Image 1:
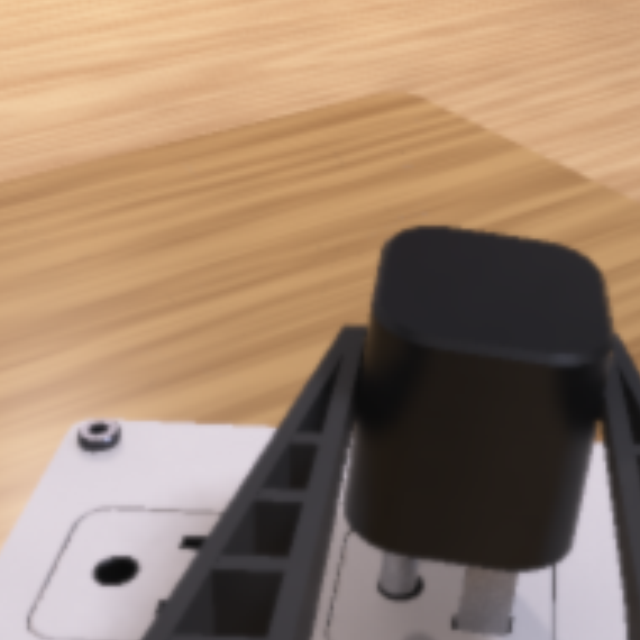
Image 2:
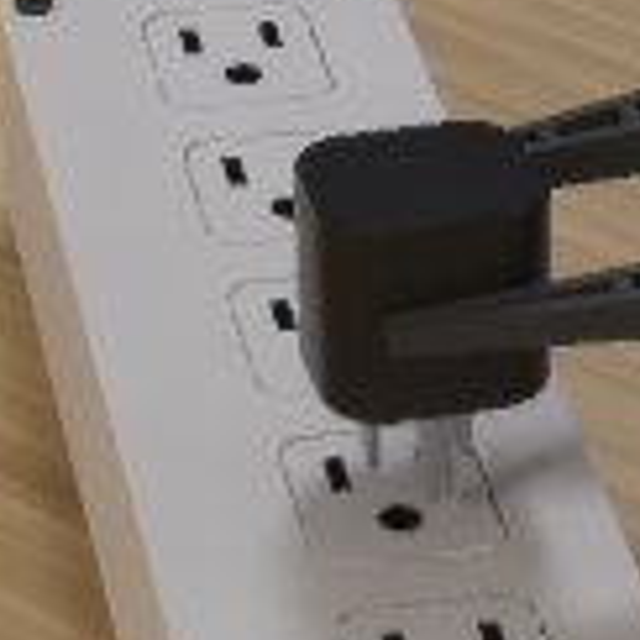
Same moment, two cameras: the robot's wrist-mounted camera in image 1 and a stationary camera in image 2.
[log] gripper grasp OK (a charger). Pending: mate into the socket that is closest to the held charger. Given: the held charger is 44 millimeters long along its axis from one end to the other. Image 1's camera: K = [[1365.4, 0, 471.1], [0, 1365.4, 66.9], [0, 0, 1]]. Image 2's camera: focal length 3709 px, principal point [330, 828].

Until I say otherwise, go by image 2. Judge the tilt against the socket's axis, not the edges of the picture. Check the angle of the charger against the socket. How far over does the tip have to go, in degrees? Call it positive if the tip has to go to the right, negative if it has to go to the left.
-3°
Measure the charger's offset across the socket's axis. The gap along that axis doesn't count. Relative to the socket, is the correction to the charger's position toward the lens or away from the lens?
Toward the lens
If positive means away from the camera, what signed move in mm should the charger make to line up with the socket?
-0.9 mm
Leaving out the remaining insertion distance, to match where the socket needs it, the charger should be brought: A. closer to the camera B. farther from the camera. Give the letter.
A
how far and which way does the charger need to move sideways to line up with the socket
4.4 mm left
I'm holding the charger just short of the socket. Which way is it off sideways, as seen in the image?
Right.
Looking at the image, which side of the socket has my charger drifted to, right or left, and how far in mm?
Right, 4.4 mm
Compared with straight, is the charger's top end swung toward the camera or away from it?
The top end is swung away from the camera.
